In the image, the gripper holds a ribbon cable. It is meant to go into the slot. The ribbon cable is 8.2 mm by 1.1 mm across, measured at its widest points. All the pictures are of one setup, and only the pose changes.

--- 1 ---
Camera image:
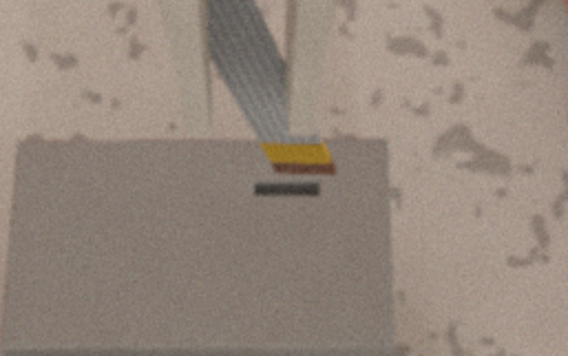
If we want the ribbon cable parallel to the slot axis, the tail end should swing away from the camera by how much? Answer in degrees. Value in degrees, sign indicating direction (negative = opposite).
-1

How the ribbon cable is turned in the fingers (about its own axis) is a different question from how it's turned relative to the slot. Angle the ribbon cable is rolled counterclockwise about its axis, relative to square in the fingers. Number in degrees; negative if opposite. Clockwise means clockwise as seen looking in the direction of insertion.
-8

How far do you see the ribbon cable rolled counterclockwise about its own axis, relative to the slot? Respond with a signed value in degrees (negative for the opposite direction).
-7

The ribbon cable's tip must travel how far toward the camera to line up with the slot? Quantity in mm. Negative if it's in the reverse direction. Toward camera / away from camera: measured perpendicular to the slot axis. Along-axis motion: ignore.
-1

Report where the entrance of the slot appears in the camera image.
[286, 188]

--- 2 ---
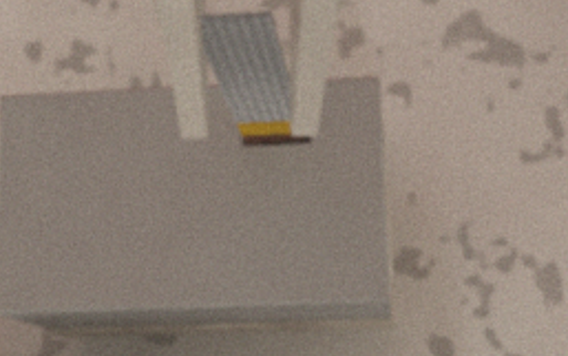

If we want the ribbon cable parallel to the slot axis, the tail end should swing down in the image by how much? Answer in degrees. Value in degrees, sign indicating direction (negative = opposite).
2

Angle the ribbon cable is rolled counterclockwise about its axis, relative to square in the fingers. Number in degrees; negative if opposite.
0

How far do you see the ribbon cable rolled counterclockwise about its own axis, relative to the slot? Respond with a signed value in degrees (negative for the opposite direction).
0

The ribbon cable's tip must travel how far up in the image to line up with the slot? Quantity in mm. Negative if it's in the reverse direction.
0

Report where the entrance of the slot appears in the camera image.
[275, 136]

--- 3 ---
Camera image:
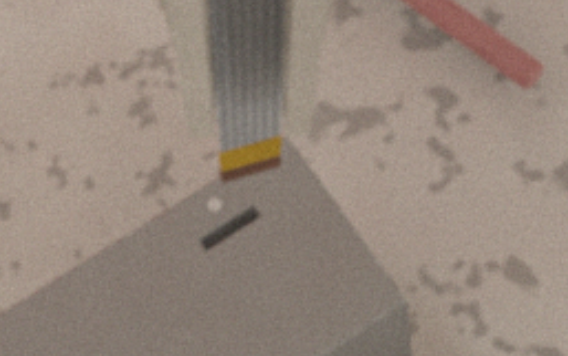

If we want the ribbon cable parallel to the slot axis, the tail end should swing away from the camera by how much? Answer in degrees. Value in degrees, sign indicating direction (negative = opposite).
4

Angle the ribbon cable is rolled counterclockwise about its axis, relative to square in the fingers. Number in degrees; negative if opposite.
17

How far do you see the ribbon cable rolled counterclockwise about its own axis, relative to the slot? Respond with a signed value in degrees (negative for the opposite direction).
-15

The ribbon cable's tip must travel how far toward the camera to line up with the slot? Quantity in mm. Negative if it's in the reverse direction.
2

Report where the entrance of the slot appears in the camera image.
[229, 227]

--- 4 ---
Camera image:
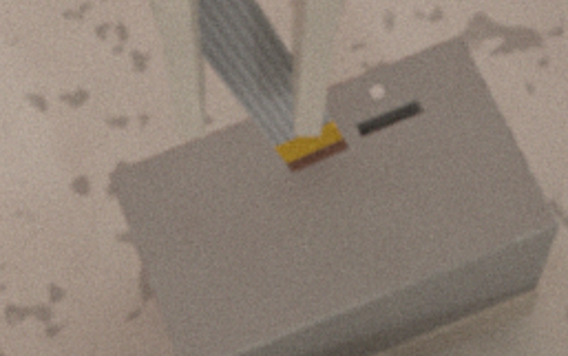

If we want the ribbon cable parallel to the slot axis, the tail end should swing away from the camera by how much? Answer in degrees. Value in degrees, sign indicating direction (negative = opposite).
2

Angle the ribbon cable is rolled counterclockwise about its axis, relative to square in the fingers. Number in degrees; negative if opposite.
19

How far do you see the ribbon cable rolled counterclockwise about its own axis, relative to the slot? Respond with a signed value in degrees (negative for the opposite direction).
-2

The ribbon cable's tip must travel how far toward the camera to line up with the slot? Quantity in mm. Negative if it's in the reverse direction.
-7

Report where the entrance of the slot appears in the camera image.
[389, 117]

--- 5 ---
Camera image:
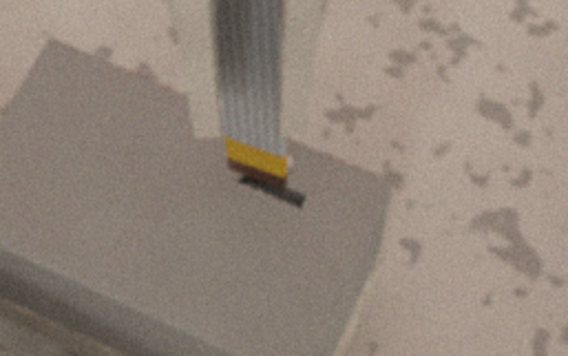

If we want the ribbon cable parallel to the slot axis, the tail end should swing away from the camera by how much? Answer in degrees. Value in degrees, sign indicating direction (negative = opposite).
-1

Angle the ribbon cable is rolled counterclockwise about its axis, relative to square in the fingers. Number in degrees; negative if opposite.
-23

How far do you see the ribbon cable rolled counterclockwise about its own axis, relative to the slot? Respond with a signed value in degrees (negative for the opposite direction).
3

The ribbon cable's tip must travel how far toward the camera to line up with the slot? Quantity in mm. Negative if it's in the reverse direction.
2

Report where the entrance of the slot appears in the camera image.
[273, 187]

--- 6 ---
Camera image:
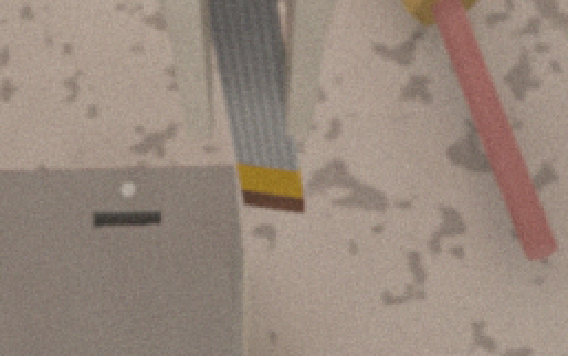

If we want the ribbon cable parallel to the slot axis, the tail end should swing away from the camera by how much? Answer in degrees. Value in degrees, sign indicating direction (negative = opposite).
-8

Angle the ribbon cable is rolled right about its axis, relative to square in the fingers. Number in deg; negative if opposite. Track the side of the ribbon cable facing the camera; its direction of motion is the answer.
-14

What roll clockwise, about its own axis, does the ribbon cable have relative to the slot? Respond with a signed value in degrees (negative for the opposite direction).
14

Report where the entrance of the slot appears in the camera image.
[127, 217]

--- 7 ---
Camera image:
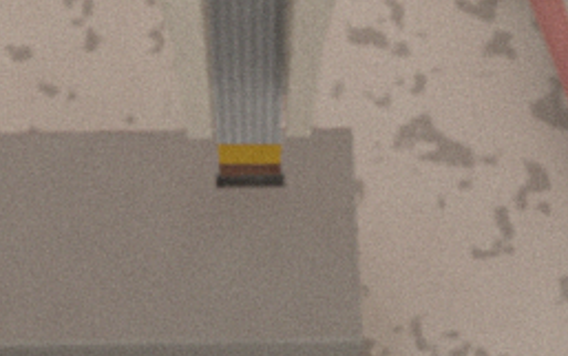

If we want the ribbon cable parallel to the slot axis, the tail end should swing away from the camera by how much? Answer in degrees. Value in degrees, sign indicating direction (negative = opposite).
0

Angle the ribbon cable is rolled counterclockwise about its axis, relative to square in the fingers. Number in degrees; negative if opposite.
0

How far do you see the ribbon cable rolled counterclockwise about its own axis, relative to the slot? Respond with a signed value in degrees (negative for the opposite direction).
0

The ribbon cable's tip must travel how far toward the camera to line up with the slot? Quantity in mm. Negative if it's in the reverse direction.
0

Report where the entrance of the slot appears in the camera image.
[250, 179]

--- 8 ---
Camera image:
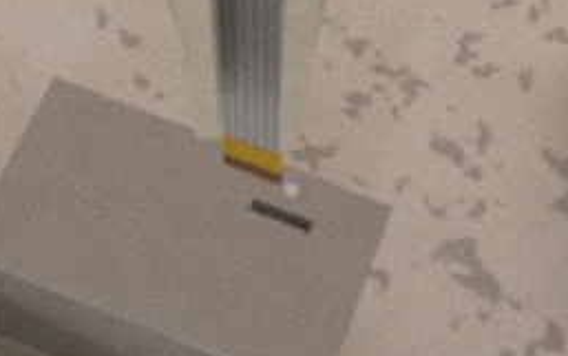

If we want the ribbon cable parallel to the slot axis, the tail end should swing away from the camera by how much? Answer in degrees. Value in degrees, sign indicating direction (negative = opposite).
5

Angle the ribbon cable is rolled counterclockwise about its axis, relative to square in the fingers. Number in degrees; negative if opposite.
-23

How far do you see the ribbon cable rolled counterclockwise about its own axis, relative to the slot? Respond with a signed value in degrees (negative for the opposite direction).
-2

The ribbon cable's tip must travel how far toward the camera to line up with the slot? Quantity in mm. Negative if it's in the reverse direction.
0

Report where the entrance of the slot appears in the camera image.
[281, 214]
